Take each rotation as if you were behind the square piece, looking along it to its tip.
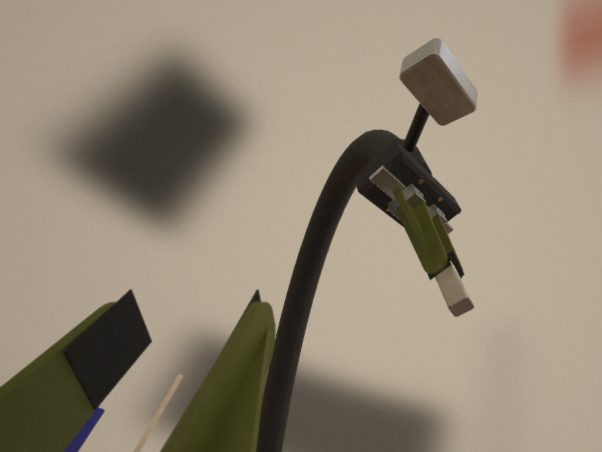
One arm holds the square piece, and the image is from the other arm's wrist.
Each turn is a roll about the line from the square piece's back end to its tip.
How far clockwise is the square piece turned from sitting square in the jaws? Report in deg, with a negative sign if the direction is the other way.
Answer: -13
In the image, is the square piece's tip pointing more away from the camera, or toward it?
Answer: toward
